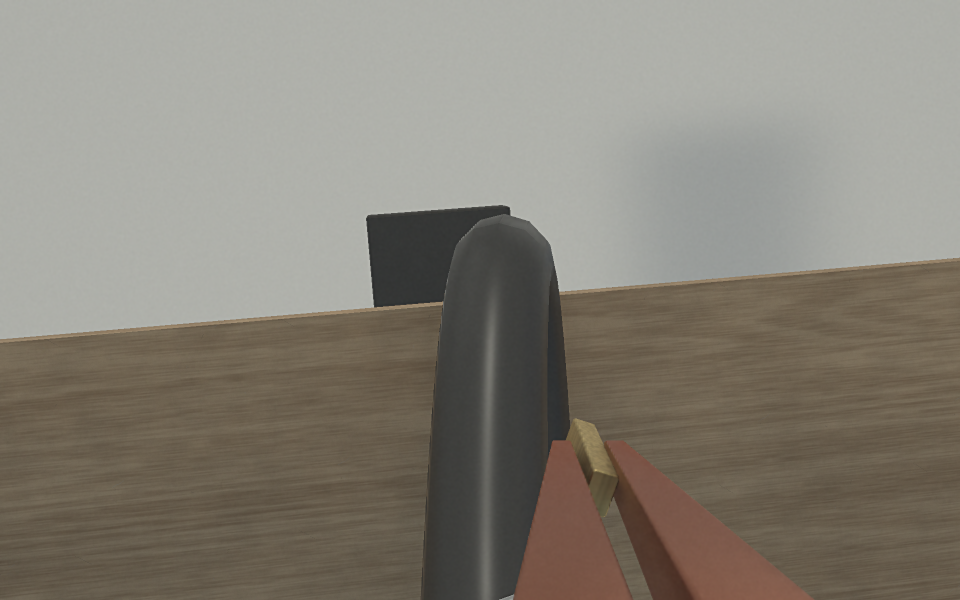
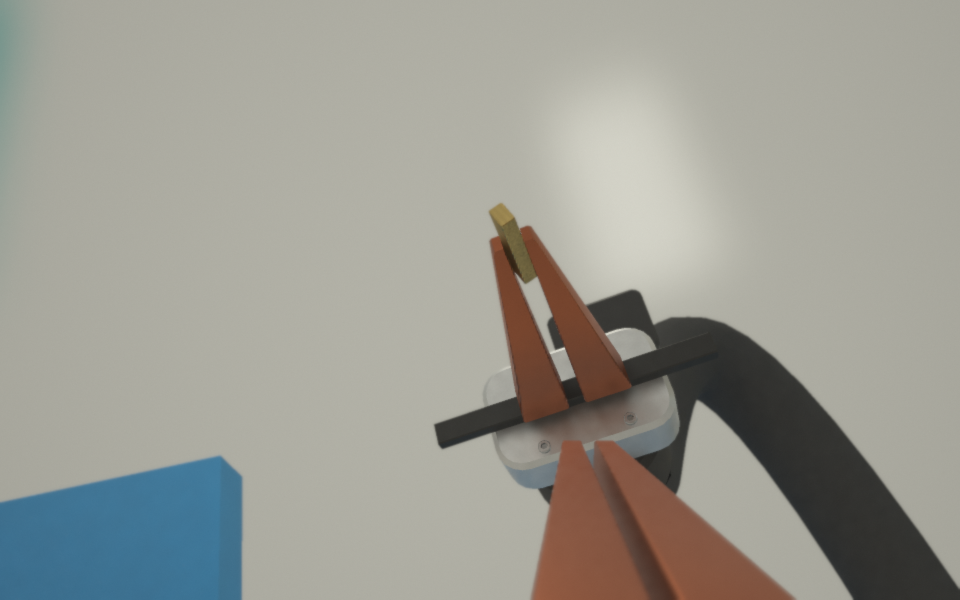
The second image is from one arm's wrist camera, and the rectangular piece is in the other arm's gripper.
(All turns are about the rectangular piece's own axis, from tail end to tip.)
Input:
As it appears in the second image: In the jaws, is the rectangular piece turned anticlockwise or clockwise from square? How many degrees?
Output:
Anticlockwise, 18.4°
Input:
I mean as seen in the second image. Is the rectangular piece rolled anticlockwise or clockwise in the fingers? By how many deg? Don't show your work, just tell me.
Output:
Anticlockwise, 18.4°
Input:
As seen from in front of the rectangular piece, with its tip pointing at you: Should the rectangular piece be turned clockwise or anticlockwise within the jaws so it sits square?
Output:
Clockwise
